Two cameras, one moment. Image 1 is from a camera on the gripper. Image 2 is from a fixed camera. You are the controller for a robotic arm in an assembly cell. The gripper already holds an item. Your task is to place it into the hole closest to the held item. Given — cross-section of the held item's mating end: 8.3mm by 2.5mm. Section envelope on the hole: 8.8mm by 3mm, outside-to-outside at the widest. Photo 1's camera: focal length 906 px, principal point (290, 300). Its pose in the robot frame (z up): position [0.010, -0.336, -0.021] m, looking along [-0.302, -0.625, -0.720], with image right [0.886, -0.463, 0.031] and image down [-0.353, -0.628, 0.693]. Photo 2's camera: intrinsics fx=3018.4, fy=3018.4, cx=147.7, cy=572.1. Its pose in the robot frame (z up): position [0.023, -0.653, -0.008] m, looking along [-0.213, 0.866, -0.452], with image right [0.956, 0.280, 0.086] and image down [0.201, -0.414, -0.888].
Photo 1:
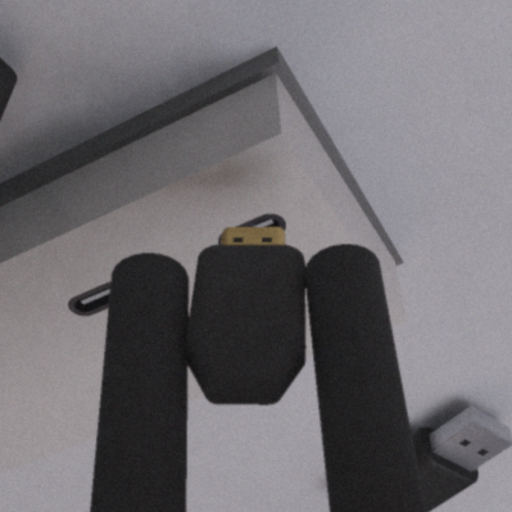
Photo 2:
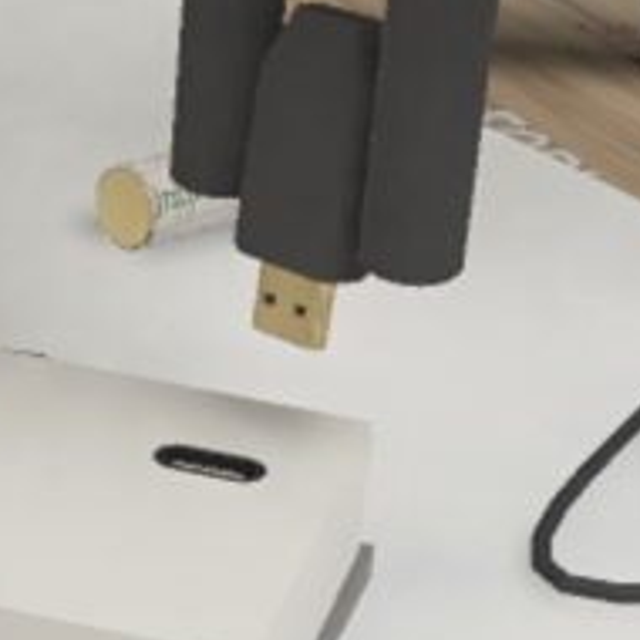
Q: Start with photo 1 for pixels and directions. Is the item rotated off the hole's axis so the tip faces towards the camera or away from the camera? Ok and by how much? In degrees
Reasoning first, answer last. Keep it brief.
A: If it were straight, the item would be seen about 44° from end-on
It's seen about 33° from end-on
Its rear end leans 44 - 33 = 11° towards the camera, so its tip points away from the camera
Final answer: away, 11°

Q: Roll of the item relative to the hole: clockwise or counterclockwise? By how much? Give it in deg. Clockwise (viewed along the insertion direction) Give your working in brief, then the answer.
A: Across its tip, its midline runs from (222, 233) to (284, 233)
Matched to the hole, that would run from (226, 245) to (281, 221)
So it's rolled about 28° clockwise
Final answer: clockwise, 28°

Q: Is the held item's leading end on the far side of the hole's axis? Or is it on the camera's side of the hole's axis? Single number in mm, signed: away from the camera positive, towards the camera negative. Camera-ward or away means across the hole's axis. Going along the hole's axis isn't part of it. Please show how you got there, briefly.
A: Photo 1: tip at (253, 233), hole at (252, 233)
Photo 2: tip at (288, 338), hole at (209, 463)
Let g be the gap along the axis, d the offset away from photo 1's camera, and s the offset to the right in photo 1
s ≈ 0.2 mm
In photo 1 it looks 0.1 mm out along the axis: 0.69 g + 0.72 d = 0.1
In photo 2 it looks 11.9 mm out along the axis: 0.87 g - 0.37 d - 0.31 s = 11.9
Solving: g = 9.8 mm, d = -9.3 mm
Final answer: -9.3
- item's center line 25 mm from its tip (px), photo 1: (245, 360)
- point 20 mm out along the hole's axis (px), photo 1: (257, 339)
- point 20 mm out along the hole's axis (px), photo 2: (226, 263)
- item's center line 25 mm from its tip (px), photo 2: (331, 67)
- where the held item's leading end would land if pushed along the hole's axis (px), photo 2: (278, 432)
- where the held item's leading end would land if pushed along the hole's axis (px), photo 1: (250, 184)
